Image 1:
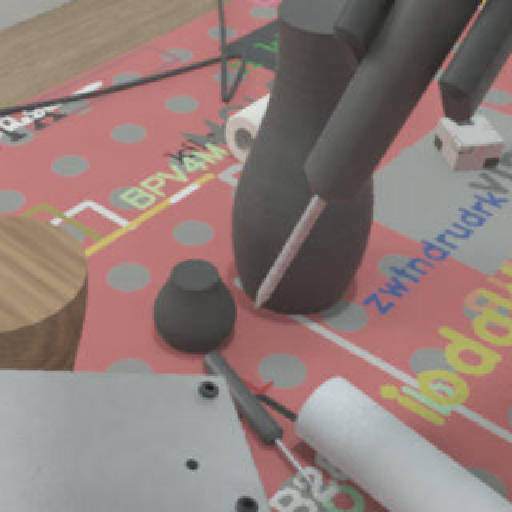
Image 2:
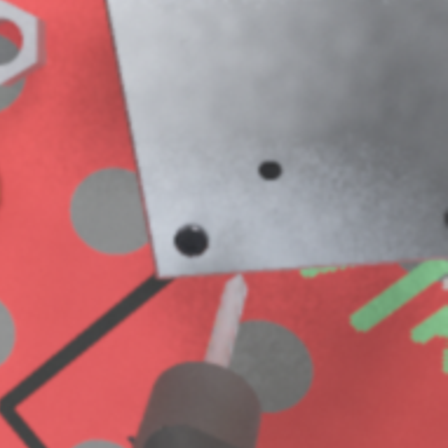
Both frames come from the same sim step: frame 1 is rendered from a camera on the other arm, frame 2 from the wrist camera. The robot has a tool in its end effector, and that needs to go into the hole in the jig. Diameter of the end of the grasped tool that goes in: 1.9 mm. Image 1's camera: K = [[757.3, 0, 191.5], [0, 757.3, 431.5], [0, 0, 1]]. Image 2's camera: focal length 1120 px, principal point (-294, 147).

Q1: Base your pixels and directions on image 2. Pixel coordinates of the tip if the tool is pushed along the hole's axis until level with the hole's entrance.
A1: (257, 163)

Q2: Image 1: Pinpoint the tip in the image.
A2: (255, 307)

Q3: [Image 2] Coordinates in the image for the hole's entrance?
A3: (270, 170)

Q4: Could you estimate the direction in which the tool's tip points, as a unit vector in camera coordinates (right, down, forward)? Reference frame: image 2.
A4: [0.50, -0.36, 0.79]

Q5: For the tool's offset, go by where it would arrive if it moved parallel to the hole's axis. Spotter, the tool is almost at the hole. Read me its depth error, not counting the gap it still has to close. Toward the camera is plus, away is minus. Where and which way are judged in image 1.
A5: +1.6 mm

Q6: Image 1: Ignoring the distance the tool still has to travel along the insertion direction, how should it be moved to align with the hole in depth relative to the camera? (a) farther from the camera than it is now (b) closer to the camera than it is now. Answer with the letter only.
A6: a

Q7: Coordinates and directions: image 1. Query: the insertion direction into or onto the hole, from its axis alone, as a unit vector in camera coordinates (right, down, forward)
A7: [-0.26, 0.66, 0.71]

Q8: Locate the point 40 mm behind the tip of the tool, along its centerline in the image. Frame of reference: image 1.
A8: (403, 60)

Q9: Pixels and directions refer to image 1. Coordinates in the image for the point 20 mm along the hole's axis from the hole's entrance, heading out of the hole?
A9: (222, 392)

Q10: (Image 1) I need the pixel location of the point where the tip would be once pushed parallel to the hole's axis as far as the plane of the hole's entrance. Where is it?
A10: (188, 470)

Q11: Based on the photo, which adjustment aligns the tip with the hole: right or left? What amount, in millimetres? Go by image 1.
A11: right, 0.3 mm

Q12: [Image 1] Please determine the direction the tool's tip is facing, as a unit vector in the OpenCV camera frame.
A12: [-0.37, 0.60, 0.71]

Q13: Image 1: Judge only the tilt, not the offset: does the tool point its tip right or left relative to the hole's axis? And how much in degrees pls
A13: left, 7°

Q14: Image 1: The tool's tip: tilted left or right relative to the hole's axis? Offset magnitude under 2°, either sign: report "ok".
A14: left

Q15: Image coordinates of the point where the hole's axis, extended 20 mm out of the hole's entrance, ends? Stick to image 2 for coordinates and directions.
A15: (264, 219)

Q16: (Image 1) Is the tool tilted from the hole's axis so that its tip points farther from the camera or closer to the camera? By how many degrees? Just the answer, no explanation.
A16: farther, 1°

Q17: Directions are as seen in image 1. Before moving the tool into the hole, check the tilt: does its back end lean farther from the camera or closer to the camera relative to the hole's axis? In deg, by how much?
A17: closer, 1°

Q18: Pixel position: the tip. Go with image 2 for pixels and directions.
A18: (239, 275)

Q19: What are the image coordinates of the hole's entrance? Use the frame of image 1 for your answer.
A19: (192, 464)

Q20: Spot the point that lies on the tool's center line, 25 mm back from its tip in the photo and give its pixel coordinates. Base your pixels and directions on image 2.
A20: (202, 416)

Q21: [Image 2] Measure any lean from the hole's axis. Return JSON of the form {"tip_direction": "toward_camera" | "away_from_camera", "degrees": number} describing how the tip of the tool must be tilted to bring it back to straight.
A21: {"tip_direction": "away_from_camera", "degrees": 7}

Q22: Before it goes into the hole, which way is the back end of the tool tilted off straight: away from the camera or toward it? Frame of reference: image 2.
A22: The back end is tilted 7° away from the camera.
